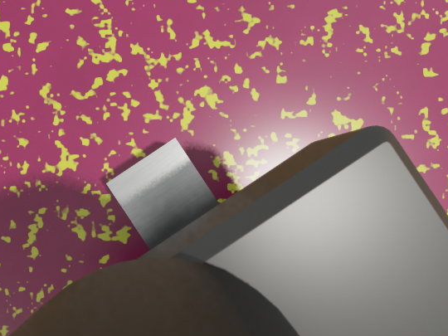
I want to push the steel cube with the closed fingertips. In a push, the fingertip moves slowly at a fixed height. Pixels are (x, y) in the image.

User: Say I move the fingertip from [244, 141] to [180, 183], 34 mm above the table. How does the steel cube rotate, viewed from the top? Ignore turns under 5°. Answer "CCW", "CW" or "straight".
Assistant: straight
